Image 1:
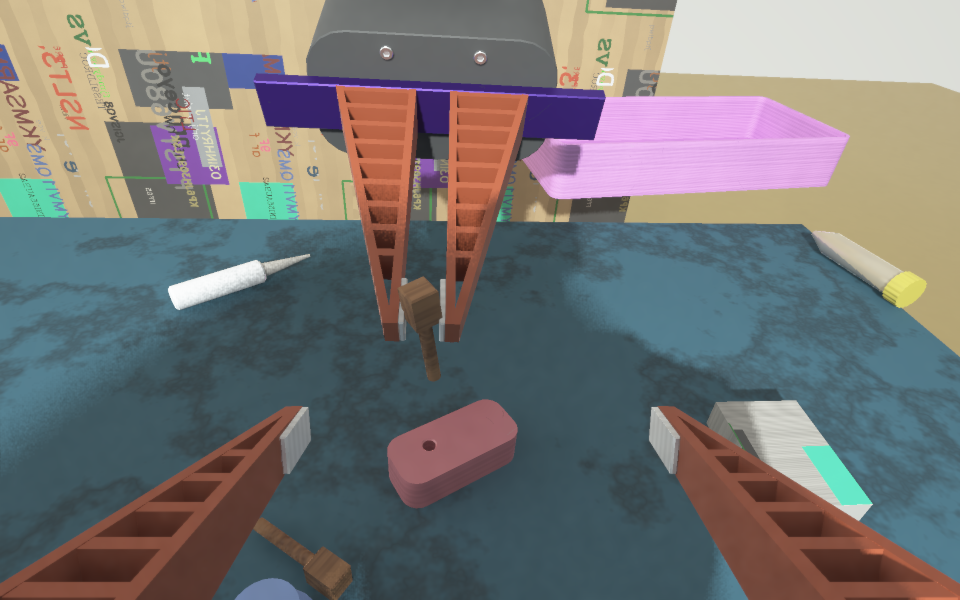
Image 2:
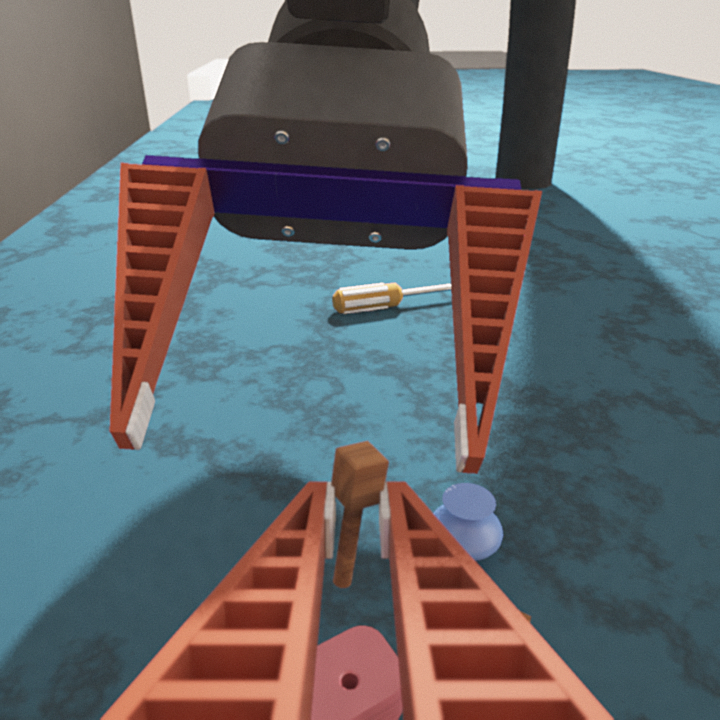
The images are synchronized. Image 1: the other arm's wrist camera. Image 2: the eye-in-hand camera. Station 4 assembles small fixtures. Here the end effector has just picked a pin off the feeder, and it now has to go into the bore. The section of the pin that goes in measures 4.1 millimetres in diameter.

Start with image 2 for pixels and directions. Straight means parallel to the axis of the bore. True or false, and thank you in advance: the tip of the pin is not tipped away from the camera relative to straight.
True
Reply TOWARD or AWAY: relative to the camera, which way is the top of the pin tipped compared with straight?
AWAY
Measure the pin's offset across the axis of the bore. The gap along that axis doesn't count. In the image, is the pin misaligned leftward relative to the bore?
Yes
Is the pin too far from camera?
Yes
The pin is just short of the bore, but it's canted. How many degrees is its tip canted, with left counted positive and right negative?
+8°
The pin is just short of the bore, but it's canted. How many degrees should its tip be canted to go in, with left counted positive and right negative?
-8°
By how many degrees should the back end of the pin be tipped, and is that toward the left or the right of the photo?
8°, toward the left.
